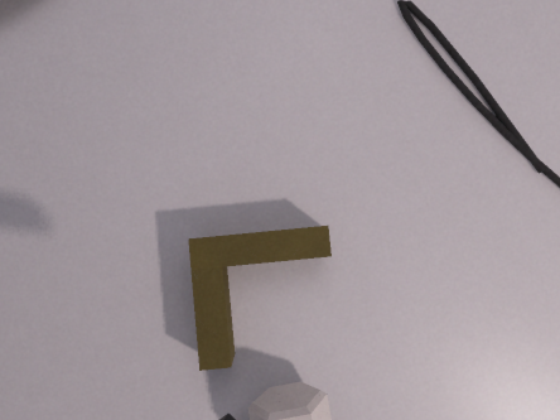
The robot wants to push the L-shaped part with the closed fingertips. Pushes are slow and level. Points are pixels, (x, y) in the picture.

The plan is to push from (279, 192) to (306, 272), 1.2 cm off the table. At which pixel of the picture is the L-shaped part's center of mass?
(241, 274)

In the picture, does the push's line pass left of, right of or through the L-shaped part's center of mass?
Right of it

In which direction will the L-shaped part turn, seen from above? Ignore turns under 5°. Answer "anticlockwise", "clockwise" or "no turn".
clockwise
